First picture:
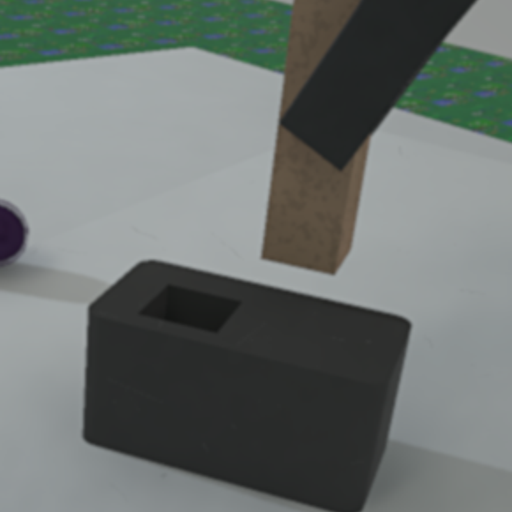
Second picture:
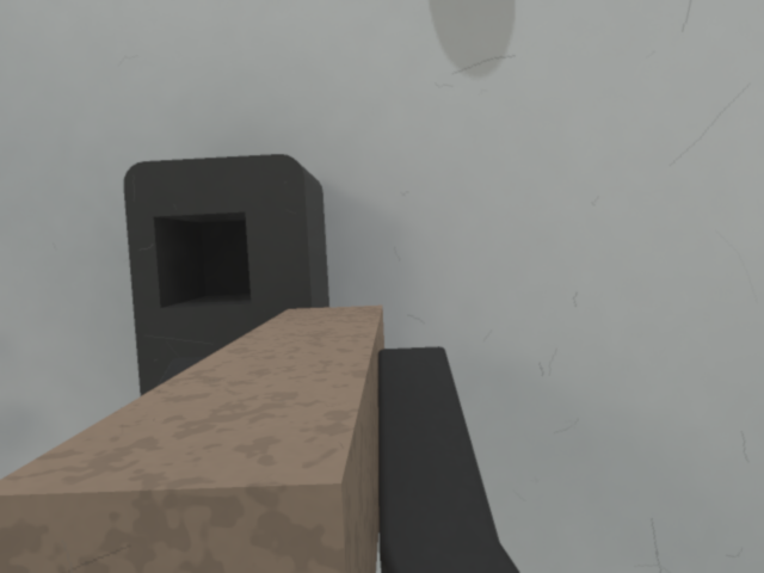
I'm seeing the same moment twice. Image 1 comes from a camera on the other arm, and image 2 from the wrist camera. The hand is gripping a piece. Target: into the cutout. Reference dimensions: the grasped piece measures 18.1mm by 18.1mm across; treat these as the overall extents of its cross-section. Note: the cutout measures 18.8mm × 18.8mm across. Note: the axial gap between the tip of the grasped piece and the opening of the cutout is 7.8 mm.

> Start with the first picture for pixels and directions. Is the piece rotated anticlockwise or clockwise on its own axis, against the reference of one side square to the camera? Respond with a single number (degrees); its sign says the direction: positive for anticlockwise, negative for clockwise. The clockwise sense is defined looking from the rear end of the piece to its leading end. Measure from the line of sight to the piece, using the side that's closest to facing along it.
-11

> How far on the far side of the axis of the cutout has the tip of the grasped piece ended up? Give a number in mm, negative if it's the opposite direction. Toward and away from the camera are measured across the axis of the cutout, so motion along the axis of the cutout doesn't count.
21.7

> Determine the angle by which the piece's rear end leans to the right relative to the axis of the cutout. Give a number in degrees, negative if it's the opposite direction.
0

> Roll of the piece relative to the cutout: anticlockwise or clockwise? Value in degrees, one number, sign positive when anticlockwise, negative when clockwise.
0

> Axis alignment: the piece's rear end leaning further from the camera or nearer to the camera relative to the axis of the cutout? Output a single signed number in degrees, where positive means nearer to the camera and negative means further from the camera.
1

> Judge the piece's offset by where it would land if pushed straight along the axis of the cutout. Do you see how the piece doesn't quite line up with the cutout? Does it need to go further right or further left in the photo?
It needs to go further left.
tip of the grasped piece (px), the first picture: (306, 254)
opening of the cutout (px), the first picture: (191, 307)
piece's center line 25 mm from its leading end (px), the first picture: (322, 154)
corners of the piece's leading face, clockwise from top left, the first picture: (281, 234), (351, 249), (334, 275), (260, 259)
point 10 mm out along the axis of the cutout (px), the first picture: (195, 267)
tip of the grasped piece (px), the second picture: (337, 353)
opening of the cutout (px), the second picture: (202, 260)
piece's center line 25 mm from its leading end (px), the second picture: (321, 385)
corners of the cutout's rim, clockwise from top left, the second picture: (153, 216), (245, 211), (251, 303), (160, 308)
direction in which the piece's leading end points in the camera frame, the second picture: [0.02, -0.07, 1.00]
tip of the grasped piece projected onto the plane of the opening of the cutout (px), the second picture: (341, 346)
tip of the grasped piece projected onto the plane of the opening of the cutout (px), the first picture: (302, 283)

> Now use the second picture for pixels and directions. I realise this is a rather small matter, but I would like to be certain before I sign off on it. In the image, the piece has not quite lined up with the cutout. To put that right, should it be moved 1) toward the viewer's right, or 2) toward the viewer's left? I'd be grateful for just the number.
2
